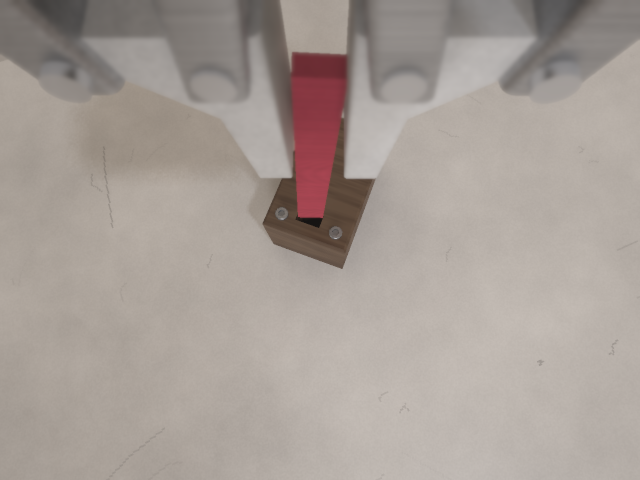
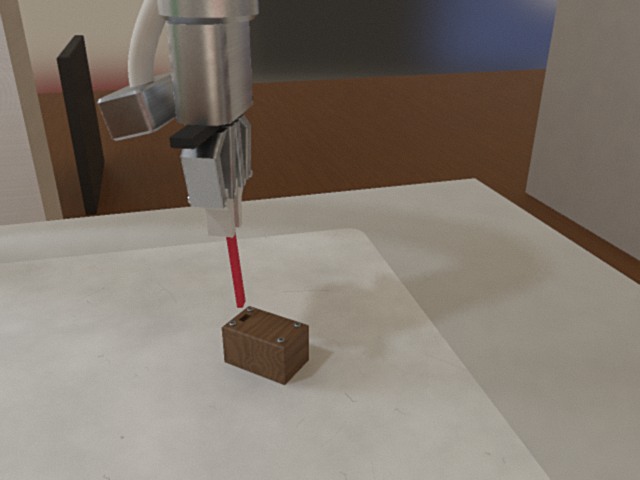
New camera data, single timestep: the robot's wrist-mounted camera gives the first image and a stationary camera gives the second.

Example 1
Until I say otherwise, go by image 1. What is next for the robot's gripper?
Swing the held peg's upper end 3° left and 3° away from the camera, pivoting on its tip. Turn it 20° clockwise, as seen from its upper end. Shift the held peg 0.7 mm left and 1.7 mm away from the camera. Then push it straight in.
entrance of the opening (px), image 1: (309, 217)
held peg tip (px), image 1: (310, 211)
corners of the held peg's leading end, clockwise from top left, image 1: (298, 205), (323, 206), (322, 217), (298, 217)
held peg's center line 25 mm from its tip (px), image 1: (312, 185)
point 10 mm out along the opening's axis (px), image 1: (308, 208)
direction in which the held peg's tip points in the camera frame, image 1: [-0.06, 0.20, 0.98]
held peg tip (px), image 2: (241, 304)
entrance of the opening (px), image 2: (244, 317)
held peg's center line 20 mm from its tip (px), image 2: (237, 279)
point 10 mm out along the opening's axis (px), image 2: (244, 305)
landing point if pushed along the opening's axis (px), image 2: (242, 318)
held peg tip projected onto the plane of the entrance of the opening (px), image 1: (312, 221)
